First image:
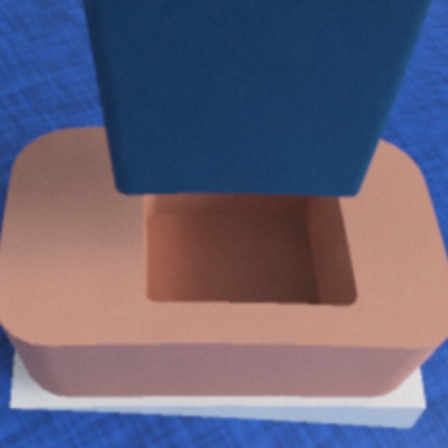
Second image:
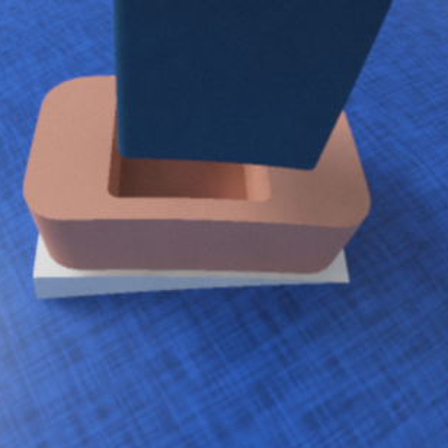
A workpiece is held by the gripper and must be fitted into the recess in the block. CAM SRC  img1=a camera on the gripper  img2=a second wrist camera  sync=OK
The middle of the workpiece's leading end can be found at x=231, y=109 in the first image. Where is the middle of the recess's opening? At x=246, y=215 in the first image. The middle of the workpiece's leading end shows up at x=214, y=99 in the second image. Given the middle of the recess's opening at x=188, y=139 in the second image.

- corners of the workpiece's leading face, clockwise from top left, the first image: x=120, y=47, x=322, y=49, x=362, y=199, x=114, y=197
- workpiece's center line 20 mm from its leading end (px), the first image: x=238, y=13
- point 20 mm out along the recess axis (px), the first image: x=260, y=140
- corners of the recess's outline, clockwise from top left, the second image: x=117, y=91, x=254, y=96, x=272, y=201, x=106, y=197
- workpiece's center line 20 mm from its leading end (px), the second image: x=229, y=19
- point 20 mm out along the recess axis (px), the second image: x=193, y=78
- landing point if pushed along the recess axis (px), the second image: x=205, y=160
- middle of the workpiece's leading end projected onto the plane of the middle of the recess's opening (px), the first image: x=222, y=186
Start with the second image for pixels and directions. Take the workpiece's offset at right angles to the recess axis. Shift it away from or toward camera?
Away
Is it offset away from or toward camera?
Toward
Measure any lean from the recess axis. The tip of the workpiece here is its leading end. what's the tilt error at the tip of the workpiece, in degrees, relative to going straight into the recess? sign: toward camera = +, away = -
+2°
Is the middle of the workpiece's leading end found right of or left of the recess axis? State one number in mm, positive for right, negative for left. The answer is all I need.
4.8
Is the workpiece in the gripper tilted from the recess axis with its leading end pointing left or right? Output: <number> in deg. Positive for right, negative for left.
-2
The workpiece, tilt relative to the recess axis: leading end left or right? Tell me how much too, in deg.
left, 2°
